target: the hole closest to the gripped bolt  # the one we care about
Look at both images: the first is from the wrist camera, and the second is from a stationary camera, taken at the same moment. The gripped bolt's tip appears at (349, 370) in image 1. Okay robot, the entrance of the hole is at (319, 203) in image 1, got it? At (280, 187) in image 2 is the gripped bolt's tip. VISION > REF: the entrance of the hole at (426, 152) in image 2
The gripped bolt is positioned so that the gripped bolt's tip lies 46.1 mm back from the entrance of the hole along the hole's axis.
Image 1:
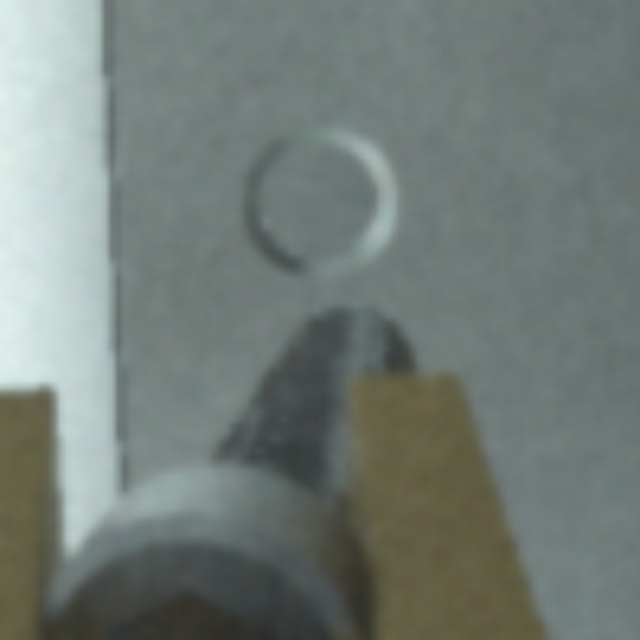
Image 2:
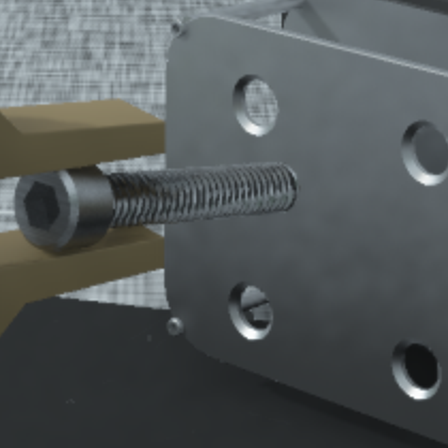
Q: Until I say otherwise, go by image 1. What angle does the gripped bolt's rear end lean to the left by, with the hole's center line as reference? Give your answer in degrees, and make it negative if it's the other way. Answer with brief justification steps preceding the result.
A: Tip at (349, 370)
50 mm back along its center line: (264, 540)
If it were straight, that would be at (400, 560)
The difference has a component of 136.4 px to the left
At about 15.52 px/mm, that's 136.4 / 15.52 = 8.8 mm
Its rear end leans asin(8.8 / 50) = 10° that way, so its tip points to the right
Final answer: 10
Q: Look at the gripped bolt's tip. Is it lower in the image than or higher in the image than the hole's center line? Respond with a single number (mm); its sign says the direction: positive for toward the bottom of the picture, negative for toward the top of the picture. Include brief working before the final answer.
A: Tip at (349, 370), hole at (319, 203)
Gap along the axis ≈ 46.1 mm
Pushed straight in, it lands at (320, 259)
Its miss has a component of 55.8 px toward the bottom of the picture
Scale that way ≈ 9.56 px/mm
Offset = 55.8 / 9.56 = 5.8 mm
Final answer: 5.8
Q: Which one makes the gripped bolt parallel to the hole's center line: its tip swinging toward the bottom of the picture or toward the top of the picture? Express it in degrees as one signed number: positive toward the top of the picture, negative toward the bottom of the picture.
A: 1
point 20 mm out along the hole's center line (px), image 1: (331, 241)
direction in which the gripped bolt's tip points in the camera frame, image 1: [0.20, -0.02, 0.98]
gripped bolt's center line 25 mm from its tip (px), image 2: (209, 193)
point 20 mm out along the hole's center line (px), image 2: (373, 169)
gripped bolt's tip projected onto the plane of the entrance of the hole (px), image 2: (407, 147)
